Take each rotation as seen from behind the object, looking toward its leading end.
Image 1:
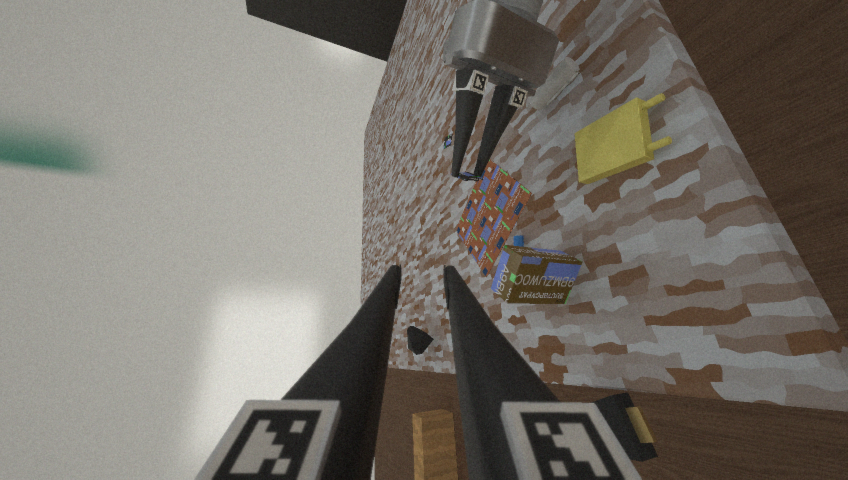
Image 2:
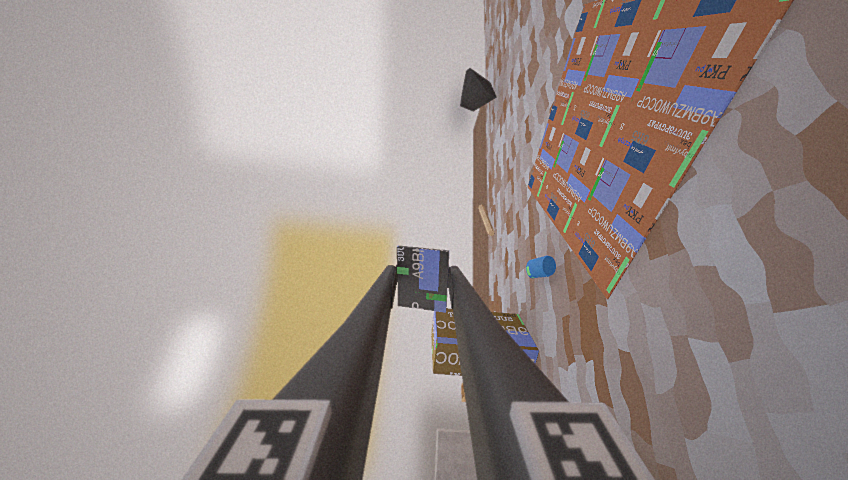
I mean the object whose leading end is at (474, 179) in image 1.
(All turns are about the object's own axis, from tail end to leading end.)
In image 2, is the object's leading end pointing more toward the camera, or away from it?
away

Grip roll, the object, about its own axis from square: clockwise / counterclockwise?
clockwise

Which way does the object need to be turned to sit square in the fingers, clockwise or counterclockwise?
counterclockwise
